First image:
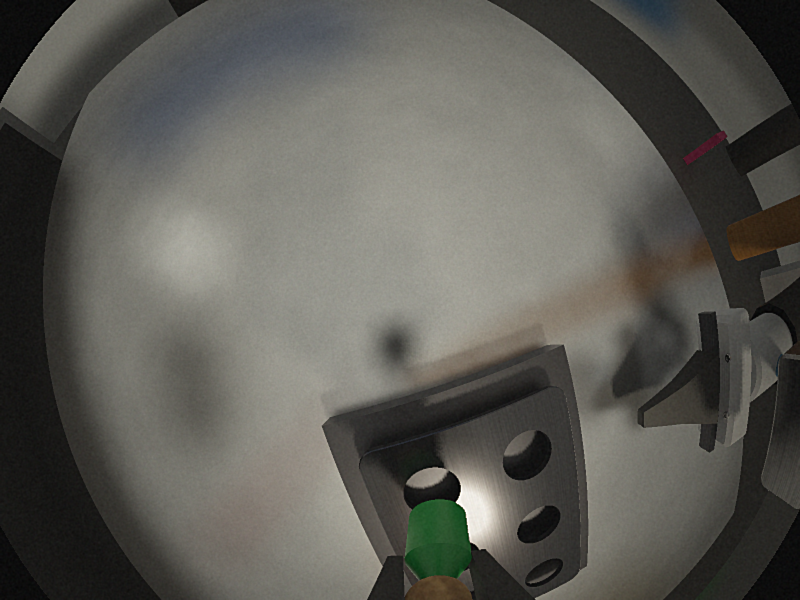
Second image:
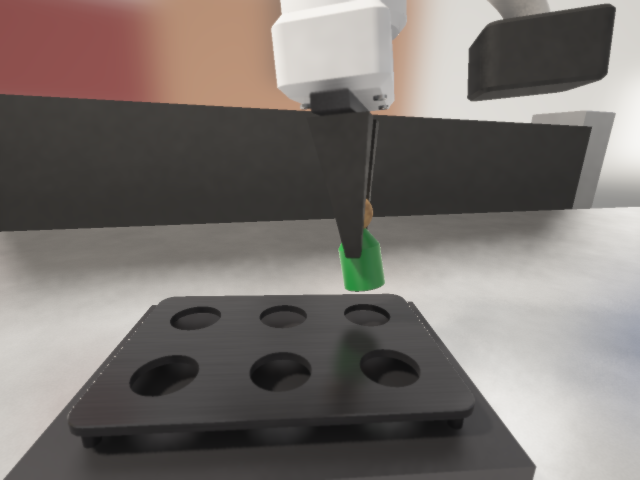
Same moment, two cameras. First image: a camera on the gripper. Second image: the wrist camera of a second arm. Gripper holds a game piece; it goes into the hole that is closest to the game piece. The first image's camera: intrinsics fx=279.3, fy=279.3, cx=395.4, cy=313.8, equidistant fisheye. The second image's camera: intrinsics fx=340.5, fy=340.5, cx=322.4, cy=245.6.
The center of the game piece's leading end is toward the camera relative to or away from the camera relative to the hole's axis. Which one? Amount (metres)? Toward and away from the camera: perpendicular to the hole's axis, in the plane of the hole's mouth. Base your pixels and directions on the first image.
away, 0.0019 m
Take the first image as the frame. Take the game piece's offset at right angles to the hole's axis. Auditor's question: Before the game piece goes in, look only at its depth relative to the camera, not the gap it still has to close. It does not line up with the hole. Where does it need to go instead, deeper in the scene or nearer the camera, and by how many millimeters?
Nearer the camera, 1.9 mm
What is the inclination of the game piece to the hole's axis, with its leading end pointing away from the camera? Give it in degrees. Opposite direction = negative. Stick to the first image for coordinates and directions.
-11
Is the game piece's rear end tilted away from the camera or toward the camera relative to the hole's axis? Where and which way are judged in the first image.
away
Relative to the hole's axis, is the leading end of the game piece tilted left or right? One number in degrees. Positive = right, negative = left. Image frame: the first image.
9
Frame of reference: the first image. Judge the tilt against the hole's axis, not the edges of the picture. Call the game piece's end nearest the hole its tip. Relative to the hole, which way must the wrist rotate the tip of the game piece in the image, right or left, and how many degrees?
Left, 9 degrees
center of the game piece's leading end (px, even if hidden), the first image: (437, 517)
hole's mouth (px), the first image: (432, 492)
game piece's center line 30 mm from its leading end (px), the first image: (438, 590)
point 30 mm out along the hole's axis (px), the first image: (444, 539)
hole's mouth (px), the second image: (366, 314)
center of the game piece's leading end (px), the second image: (364, 285)
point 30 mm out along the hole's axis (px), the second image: (371, 255)
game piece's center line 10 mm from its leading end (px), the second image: (361, 265)
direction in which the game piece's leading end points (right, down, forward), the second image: [0.16, 0.98, 0.14]
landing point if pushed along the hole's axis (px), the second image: (362, 313)
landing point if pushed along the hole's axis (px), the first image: (432, 496)
